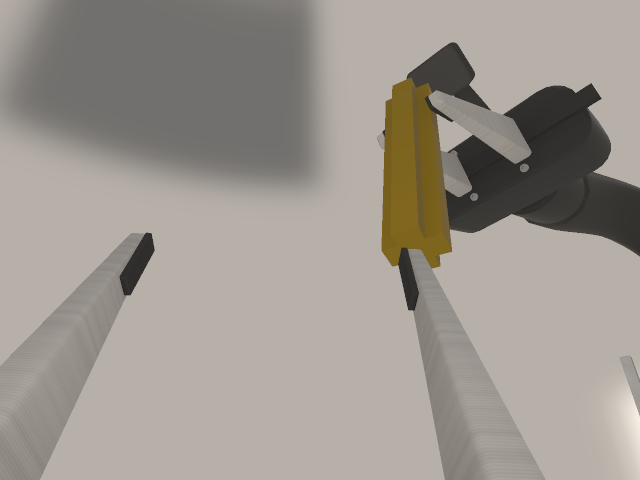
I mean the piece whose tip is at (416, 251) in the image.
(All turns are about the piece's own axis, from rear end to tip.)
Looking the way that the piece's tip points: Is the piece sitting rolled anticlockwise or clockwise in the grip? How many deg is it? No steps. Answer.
Anticlockwise, 17°
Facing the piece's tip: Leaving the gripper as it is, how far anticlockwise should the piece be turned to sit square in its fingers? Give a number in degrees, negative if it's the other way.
17
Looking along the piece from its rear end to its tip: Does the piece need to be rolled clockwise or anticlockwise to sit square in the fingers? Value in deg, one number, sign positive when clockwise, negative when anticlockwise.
17
